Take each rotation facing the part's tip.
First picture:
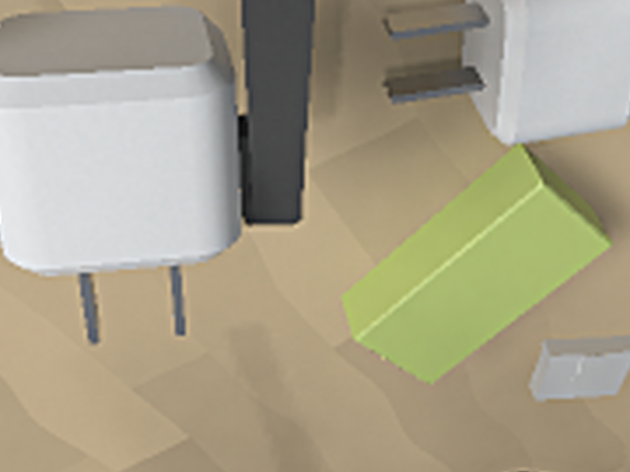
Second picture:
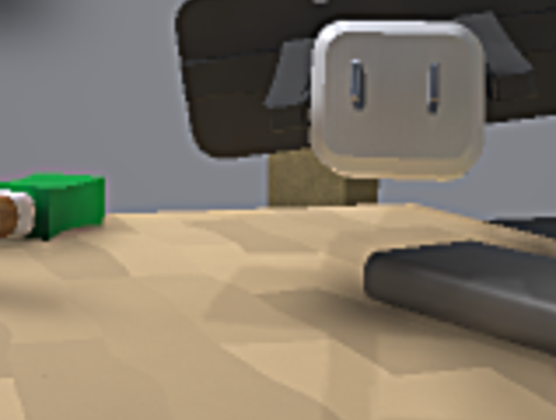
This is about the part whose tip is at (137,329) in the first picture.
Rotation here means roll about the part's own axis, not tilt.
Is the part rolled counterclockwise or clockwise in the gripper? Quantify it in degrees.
Clockwise, 9.7°
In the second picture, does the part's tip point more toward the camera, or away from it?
Toward
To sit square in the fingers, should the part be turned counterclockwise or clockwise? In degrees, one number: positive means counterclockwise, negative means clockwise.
9.7
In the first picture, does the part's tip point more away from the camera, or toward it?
Away
